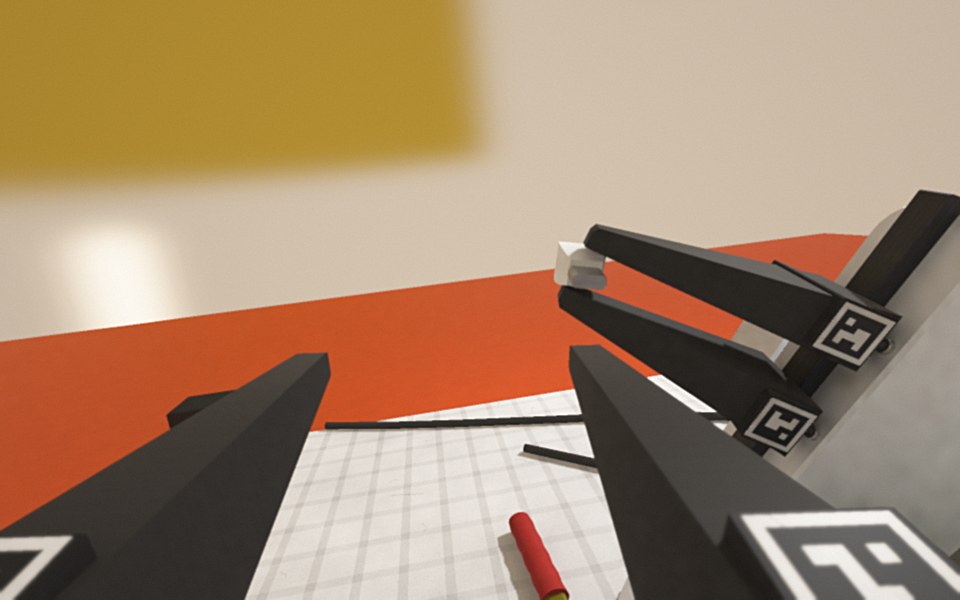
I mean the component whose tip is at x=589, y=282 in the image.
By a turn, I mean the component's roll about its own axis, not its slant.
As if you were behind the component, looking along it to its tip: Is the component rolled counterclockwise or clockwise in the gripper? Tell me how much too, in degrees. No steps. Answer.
Clockwise, 17°

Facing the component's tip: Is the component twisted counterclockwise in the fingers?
Yes
